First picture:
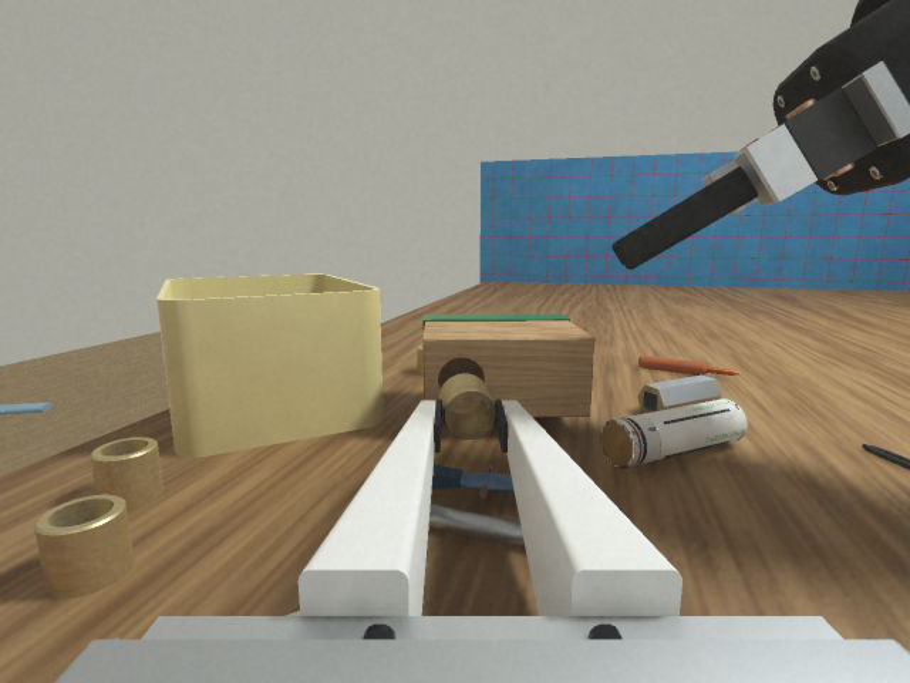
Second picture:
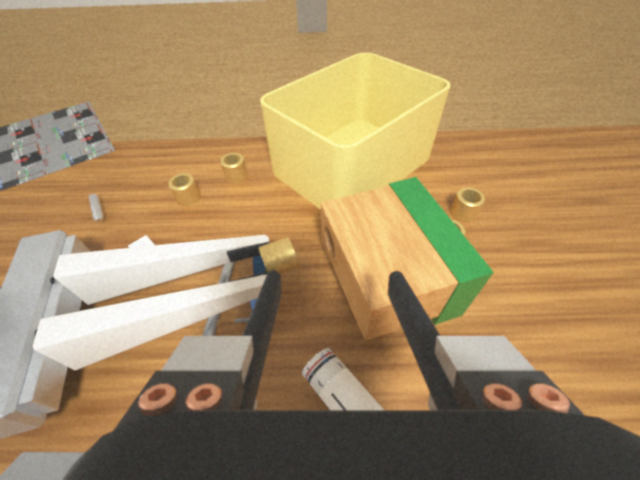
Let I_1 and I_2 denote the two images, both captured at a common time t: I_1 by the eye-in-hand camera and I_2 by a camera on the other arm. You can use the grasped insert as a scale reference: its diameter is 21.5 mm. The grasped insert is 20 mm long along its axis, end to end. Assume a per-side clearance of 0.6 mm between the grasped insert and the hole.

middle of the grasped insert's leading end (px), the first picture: (464, 397)
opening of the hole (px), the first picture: (461, 380)
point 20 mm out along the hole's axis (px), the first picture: (463, 393)
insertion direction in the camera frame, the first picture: [-0.04, -0.20, 0.98]
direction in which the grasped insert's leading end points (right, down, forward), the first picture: [-0.11, -0.25, 0.96]
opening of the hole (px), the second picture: (329, 242)
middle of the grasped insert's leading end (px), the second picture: (293, 252)
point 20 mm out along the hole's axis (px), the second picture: (301, 250)
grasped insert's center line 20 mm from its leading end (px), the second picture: (264, 263)
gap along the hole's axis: 25.5 mm
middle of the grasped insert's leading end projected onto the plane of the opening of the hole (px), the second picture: (329, 242)
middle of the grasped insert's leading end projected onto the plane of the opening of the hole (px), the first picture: (461, 380)
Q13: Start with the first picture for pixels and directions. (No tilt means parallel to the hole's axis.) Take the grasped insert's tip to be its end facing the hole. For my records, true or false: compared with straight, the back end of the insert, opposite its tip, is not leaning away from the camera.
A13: False
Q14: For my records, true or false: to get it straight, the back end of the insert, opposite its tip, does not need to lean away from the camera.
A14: True
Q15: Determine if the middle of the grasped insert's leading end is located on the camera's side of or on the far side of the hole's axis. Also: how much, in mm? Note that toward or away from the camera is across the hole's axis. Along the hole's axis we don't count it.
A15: far side, 0.1 mm
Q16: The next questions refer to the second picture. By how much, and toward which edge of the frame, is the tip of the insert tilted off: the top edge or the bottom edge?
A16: 5° toward the top edge
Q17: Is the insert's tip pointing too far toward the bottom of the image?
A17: No
